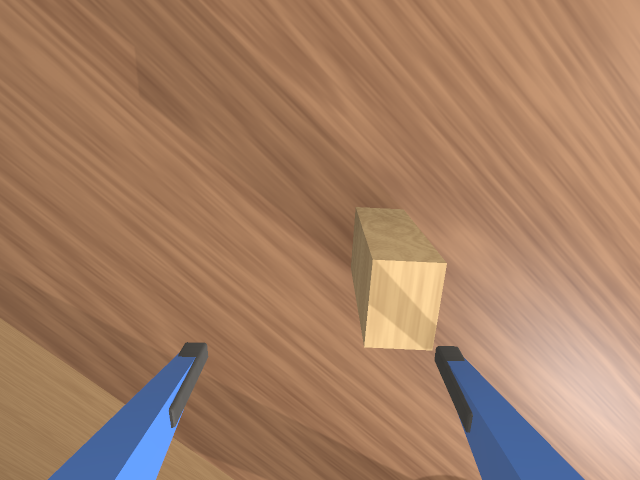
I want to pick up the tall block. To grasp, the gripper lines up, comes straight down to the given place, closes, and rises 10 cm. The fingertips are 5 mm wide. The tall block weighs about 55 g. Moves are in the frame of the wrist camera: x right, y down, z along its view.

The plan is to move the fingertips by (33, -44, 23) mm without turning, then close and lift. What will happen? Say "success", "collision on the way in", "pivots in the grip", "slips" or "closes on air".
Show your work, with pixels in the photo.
Open fingertips: (292, 241) and (489, 243)
Their height above the table: 50 mm
Way in: clear.
The fingers overlap it by 34 mm from their tips.
Width at the pads: 28 mm
Once gripped, the pads press on it head-on.
Weight: about 55 g
Center of mass: (387, 266), 15 mm horizontally from the middle of where it's gripped
The pads can hold that.
Answer: success

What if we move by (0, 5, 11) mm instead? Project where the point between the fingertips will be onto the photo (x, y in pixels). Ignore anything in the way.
(321, 357)

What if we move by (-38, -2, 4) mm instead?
(230, 344)

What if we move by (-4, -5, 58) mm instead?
(313, 313)

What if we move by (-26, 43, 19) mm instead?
(262, 433)
